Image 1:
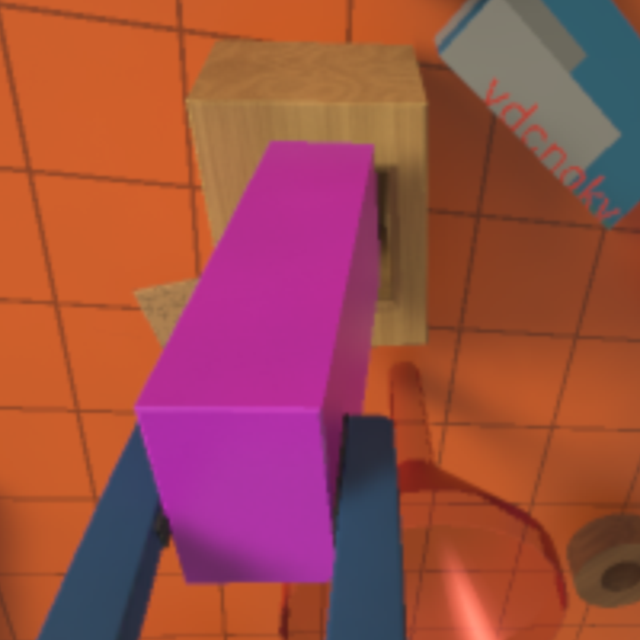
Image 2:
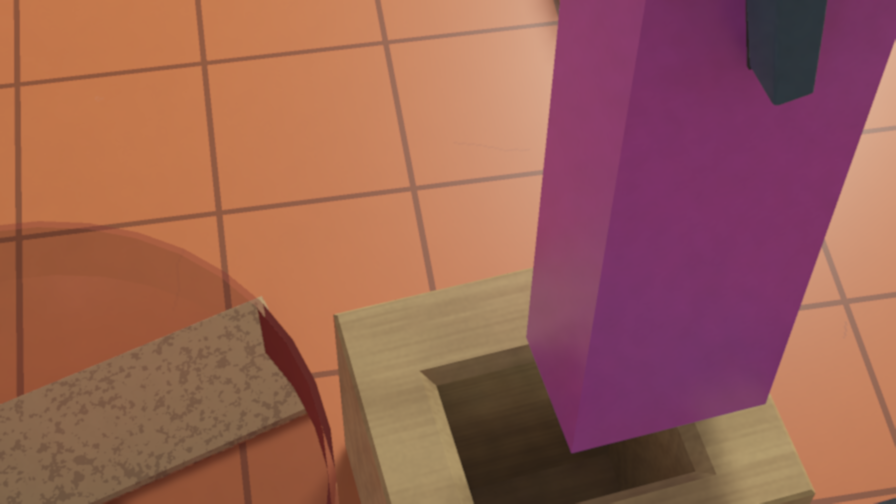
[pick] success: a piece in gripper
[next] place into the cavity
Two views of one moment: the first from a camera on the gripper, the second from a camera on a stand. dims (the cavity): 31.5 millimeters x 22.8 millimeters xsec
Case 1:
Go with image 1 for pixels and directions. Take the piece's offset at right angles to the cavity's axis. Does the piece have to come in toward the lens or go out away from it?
out
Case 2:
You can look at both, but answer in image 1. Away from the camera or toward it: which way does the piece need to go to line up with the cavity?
away
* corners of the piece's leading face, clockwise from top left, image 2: (525, 338), (710, 295), (765, 405), (571, 454)
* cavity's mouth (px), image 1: (338, 244)
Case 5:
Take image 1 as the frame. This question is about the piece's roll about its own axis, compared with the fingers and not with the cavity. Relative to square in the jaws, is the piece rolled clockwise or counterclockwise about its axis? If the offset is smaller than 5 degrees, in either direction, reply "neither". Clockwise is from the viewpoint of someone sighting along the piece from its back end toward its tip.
neither
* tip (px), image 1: (328, 211)
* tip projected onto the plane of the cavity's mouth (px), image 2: (636, 396)
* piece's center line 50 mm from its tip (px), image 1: (292, 343)
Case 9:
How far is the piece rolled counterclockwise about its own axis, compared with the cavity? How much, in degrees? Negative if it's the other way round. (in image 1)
0
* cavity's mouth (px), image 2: (565, 421)
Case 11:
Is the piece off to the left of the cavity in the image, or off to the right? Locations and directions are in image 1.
It's off to the left.
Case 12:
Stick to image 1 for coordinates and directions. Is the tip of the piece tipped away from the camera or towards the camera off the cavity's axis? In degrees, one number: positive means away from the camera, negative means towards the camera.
1
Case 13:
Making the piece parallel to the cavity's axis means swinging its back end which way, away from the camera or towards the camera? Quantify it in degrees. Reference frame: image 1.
away, 1 degree
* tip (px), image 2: (643, 371)
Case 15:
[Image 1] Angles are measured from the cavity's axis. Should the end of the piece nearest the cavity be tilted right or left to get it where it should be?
left
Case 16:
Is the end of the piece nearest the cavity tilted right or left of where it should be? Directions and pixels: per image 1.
right
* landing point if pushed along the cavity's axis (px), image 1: (329, 195)
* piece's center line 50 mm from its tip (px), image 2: (698, 125)
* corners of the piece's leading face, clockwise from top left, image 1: (271, 139), (374, 143), (380, 274), (287, 272)
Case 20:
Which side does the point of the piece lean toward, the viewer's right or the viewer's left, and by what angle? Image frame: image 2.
The viewer's right, 2°
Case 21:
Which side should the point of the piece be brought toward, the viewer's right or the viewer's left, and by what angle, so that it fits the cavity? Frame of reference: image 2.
The viewer's left, 2°
